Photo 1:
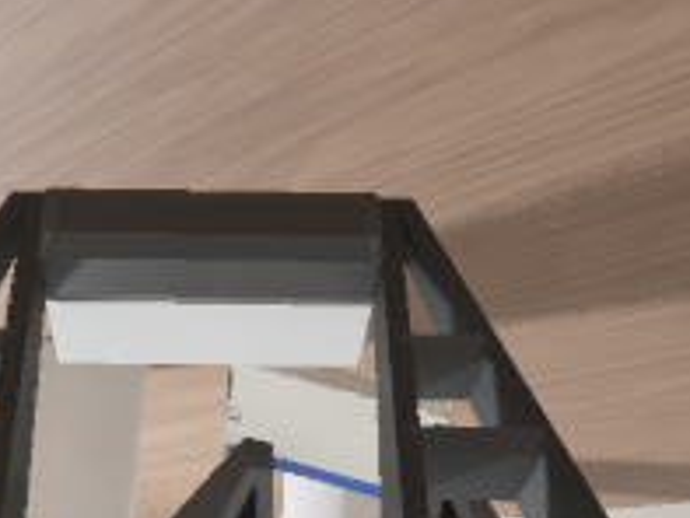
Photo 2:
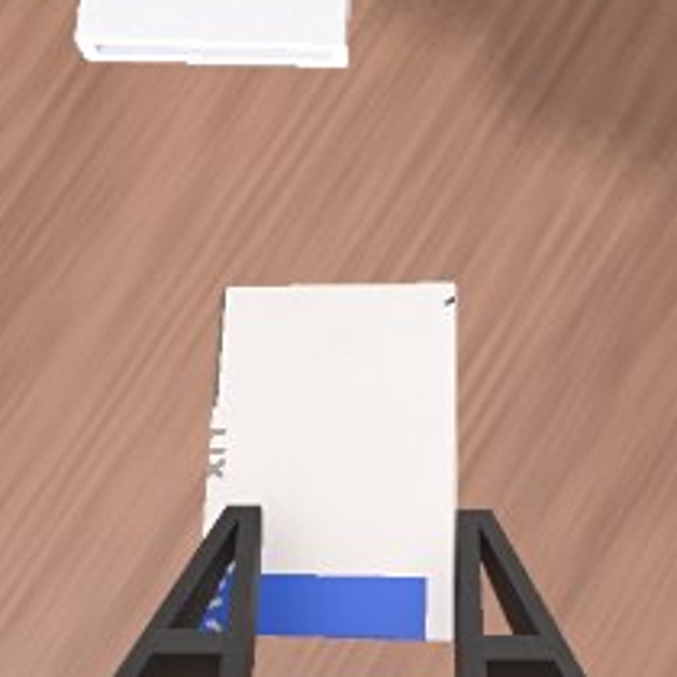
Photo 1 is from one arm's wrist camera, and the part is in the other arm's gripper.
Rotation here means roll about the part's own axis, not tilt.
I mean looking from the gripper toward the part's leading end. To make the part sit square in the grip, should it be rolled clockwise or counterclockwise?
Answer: Clockwise

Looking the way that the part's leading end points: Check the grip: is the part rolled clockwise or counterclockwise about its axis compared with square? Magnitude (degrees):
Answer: Counterclockwise, 14°
